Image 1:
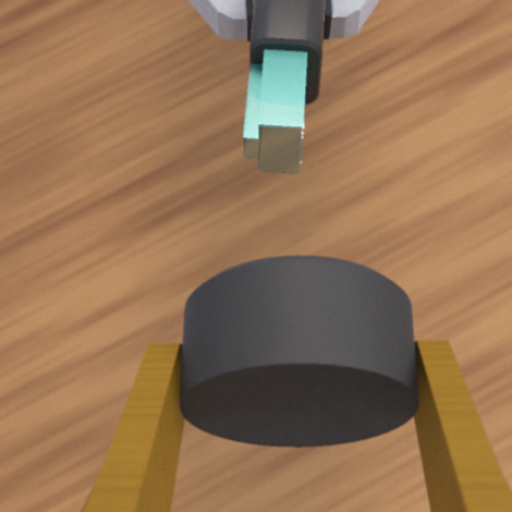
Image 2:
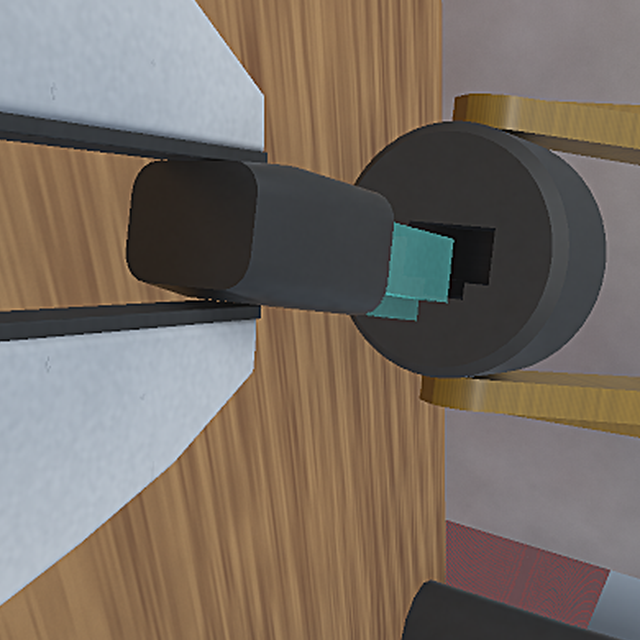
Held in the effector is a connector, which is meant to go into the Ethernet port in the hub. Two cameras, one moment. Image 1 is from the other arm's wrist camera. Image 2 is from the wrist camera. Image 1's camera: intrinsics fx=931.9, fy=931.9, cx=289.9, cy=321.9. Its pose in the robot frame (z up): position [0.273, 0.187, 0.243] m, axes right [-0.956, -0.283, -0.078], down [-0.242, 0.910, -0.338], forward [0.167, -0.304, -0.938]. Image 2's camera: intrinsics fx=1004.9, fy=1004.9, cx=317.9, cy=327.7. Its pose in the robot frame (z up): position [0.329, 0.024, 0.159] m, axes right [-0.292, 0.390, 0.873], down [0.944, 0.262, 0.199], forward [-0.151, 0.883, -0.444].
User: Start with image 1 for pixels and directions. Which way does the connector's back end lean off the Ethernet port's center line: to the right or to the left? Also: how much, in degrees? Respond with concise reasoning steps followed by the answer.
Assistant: Tip at (279, 151)
30 mm back along its center line: (290, 6)
If it were straight, that would be at (279, 3)
The difference has a component of 10.6 px to the right
At about 5.99 px/mm, that's 10.6 / 5.99 = 1.8 mm
Its back end leans asin(1.8 / 30) = 3° that way, so its tip points to the left
Answer: right, 3°
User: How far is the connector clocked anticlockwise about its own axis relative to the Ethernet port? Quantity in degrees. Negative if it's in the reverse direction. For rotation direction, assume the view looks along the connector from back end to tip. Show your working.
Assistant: Across its tip, its midline runs from (250, 149) to (308, 152)
Matched to the Ethernet port, that would run from (250, 150) to (308, 152)
So it's rolled about 2° anticlockwise
Answer: +2
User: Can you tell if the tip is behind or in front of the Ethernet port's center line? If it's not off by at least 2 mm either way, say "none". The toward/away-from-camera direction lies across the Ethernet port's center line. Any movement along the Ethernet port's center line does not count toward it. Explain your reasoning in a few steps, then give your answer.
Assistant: Image 1: tip at (279, 151), Ethernet port at (296, 302)
Image 2: tip at (402, 267), Ethernet port at (447, 252)
Let g be the gap along the axis, d the offset away from image 1's camera, and s the offset to the right in image 1
s ≈ -2.3 mm
In image 1 it looks 23.1 mm out along the axis: 0.89 g - 0.45 d = 23.1
In image 2 it looks 4.6 mm out along the axis: 0.44 g + 0.9 d + 0.02 s = 4.6
Solving: g = 22.9 mm, d = -6.0 mm
Answer: in front
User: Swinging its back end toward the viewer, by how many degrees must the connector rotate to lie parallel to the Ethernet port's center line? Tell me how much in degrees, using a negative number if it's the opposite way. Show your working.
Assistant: Tip at (279, 151)
30 mm back along its center line: (290, 6)
If it were straight, that would be at (279, 3)
The difference has a component of 3.2 px away from the viewer
At about 4.44 px/mm, that's 3.2 / 4.44 = 0.7 mm
Its back end leans asin(0.7 / 30) = 1° that way, so its tip points toward the viewer
Answer: +1
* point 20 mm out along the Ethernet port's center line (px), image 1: (294, 188)
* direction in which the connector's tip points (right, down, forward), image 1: [-0.05, 0.89, -0.46]
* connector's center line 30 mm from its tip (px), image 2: (224, 230)
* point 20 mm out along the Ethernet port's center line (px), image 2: (369, 243)
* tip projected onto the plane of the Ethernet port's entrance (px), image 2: (489, 274)
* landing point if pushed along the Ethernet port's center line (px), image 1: (279, 283)
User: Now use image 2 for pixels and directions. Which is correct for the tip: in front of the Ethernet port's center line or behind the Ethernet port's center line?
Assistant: in front
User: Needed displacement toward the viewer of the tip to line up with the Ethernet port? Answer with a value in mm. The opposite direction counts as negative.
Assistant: -6.0
